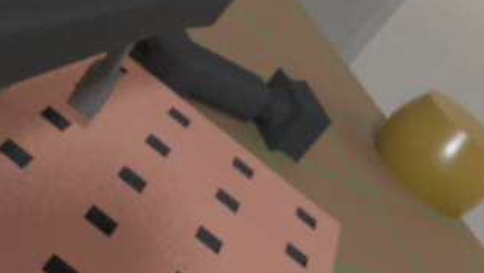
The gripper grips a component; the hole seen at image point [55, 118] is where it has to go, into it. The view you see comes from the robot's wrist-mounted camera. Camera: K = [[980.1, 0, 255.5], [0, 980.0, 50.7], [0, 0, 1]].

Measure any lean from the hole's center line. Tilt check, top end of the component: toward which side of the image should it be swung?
Right
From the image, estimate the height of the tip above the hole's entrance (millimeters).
9.2 mm
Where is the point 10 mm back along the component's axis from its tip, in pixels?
(107, 69)
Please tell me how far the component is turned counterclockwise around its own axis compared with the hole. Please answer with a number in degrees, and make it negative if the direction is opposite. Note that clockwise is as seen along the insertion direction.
-1
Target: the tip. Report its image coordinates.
(82, 107)
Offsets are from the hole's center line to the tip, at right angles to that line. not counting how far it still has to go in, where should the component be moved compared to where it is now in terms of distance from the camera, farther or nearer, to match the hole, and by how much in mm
farther, 7.0 mm
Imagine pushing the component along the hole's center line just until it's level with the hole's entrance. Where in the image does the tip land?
(58, 139)
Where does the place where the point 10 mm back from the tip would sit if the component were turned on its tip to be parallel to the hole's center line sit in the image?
(110, 71)
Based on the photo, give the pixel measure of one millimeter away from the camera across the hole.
2.1
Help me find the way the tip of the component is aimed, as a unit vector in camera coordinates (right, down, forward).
[-0.55, 0.78, 0.31]
